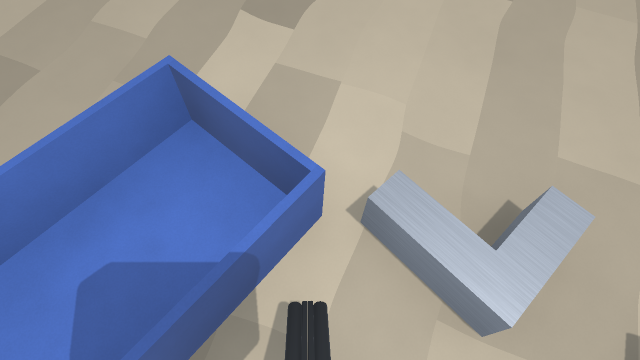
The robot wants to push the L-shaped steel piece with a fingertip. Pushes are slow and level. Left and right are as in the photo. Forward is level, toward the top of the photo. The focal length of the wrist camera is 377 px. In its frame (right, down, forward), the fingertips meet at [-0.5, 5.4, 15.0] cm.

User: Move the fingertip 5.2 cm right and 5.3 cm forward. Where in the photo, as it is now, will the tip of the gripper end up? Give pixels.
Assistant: [419, 198]

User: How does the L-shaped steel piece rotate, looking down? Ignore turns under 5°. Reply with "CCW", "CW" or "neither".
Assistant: CW

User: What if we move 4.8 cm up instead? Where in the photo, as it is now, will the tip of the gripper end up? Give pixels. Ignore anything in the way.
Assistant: [307, 288]

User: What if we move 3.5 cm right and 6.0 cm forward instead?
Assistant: [382, 185]

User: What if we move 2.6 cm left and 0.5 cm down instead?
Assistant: [244, 318]

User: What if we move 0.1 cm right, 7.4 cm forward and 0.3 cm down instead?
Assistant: [311, 163]

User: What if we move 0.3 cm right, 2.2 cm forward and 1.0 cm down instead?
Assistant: [316, 269]
